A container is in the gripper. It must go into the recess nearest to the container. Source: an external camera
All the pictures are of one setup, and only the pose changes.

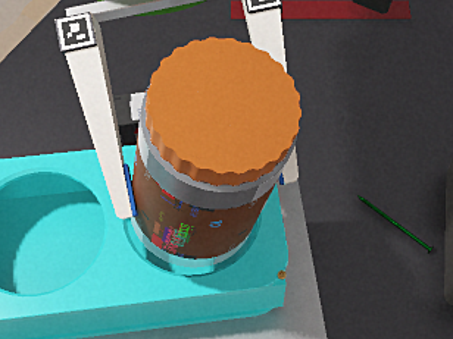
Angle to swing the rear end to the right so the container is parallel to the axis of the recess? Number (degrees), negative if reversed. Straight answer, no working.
-9
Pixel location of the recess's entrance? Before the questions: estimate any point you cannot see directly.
(192, 211)
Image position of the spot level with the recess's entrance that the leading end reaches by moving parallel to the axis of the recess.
(194, 226)
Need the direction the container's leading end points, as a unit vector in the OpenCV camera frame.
[-0.19, 0.45, 0.87]

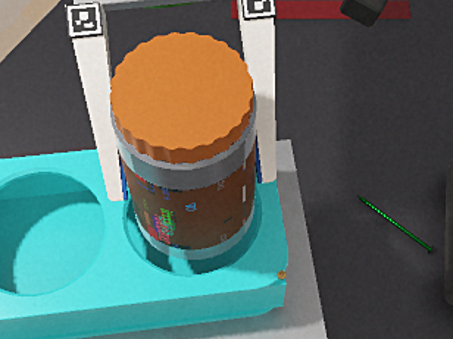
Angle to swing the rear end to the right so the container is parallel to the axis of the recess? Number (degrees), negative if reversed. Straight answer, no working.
0
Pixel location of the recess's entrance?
(192, 211)
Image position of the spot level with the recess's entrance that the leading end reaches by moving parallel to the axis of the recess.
(195, 206)
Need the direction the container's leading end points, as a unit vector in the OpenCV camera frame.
[-0.01, 0.53, 0.85]

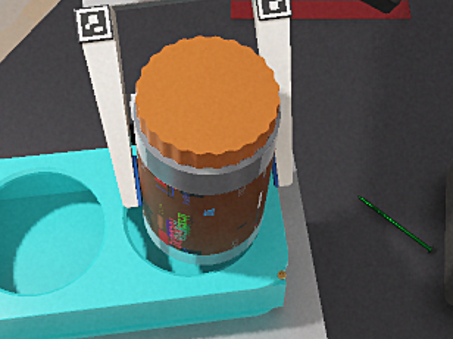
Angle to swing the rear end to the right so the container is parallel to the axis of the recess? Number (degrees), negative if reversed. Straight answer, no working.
-3
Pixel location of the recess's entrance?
(192, 211)
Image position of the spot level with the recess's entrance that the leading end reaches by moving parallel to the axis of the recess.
(203, 212)
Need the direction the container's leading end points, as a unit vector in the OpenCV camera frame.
[-0.08, 0.53, 0.84]

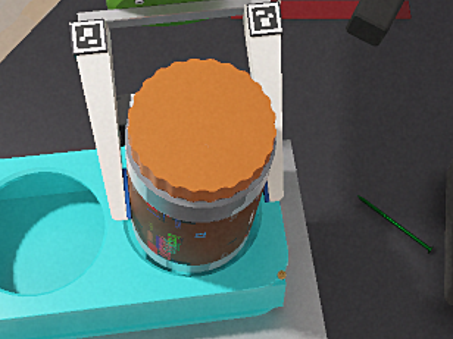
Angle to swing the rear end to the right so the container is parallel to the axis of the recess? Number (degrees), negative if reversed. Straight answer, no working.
-4
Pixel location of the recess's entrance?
(192, 211)
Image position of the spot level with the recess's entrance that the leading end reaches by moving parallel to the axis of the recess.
(192, 218)
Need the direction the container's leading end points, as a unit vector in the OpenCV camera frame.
[-0.11, 0.43, 0.89]

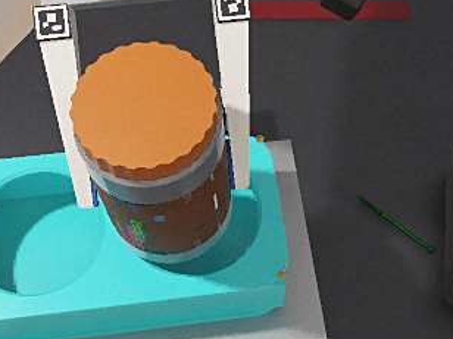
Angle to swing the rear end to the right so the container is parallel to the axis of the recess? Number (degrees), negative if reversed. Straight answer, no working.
2
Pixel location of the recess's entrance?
(192, 211)
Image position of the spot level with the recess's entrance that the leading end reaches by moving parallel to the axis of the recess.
(172, 211)
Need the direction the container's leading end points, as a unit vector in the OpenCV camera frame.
[0.01, 0.47, 0.88]

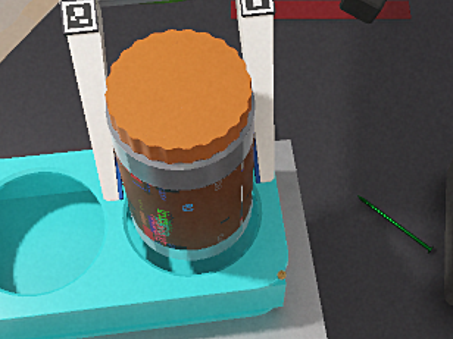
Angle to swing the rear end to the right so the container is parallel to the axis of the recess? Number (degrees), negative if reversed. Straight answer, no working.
0
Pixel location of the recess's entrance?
(192, 211)
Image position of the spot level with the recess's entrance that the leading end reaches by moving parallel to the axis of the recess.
(192, 211)
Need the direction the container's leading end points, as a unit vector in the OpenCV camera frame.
[-0.02, 0.52, 0.85]

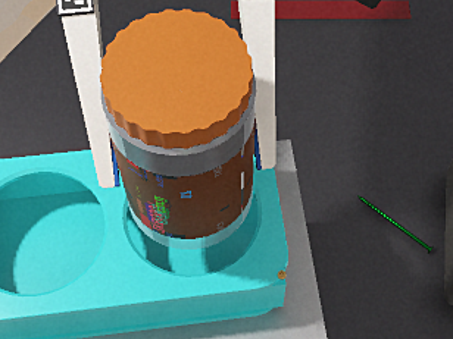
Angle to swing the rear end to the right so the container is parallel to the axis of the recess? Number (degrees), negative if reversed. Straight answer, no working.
0
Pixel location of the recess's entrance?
(192, 211)
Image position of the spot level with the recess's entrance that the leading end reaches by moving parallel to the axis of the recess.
(192, 211)
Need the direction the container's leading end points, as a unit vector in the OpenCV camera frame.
[-0.02, 0.51, 0.86]
